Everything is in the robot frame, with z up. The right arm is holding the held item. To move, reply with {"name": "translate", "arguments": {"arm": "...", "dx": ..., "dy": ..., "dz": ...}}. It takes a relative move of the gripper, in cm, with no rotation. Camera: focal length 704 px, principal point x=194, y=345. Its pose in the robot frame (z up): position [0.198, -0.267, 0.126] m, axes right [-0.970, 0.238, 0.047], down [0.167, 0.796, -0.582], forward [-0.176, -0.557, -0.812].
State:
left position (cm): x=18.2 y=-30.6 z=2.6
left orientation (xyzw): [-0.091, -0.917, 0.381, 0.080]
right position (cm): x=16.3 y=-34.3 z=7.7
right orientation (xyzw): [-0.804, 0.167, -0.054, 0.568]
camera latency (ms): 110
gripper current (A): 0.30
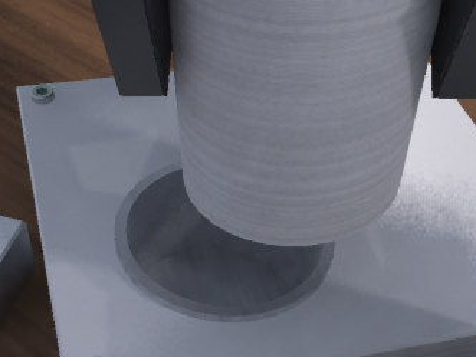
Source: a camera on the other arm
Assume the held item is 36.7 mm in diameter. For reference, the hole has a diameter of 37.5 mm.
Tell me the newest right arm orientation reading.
[-0.804, 0.167, -0.054, 0.568]
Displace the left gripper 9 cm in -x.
{"name": "translate", "arguments": {"arm": "left", "dx": -9.0, "dy": 0.0, "dz": 0.0}}
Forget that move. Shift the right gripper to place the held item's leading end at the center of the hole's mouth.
{"name": "translate", "arguments": {"arm": "right", "dx": 0.9, "dy": -0.4, "dz": -1.6}}
